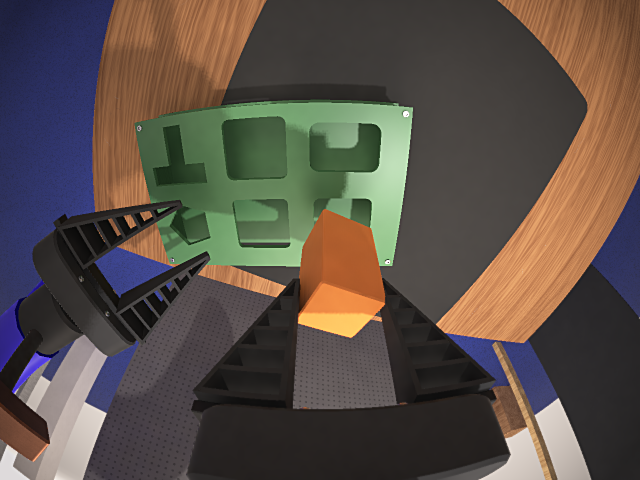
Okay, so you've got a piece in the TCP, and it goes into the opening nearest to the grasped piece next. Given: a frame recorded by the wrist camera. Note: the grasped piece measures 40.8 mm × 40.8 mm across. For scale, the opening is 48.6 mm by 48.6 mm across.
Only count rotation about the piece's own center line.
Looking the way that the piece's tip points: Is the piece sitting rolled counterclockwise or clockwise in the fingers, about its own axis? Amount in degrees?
clockwise, 25°
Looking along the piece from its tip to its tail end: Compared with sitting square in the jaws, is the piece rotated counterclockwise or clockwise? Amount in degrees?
counterclockwise, 25°
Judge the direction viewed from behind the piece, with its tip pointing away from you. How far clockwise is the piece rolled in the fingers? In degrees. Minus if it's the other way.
25
